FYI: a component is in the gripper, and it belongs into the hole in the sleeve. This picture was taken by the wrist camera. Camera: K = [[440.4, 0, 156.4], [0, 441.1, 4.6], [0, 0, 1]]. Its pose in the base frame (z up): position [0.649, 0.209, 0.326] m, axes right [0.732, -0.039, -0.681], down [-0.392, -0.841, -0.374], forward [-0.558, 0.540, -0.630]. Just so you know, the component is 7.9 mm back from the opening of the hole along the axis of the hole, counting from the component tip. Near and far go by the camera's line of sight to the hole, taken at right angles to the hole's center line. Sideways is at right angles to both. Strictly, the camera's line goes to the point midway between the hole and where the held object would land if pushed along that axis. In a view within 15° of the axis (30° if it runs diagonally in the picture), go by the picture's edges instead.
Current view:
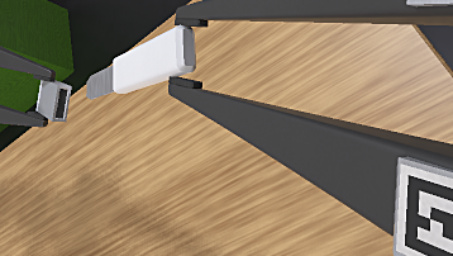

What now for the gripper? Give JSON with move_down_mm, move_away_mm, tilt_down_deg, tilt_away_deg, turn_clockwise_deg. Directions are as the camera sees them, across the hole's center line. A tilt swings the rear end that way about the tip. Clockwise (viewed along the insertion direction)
{"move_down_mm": 13.2, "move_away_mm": -7.2, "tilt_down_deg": 13, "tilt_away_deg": 9, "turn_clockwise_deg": 2}
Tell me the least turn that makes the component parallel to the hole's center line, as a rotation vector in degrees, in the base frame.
[6, 6, -13]
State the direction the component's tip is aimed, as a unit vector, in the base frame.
[-0.92, 0.22, -0.33]
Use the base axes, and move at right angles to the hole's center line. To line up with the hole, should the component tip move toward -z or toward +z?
+z
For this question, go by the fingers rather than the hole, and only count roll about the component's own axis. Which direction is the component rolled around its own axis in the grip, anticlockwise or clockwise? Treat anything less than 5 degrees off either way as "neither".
neither
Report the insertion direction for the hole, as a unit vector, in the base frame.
[-0.86, 0.46, -0.21]
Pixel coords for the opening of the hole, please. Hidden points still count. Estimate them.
[62, 103]
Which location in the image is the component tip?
[86, 89]
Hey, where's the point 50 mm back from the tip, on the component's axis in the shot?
[119, 75]
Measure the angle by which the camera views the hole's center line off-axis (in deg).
21.3 degrees
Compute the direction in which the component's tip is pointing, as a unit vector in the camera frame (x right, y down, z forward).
[-0.45, 0.29, 0.84]
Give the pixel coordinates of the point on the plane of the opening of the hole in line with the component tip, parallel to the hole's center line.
[82, 87]
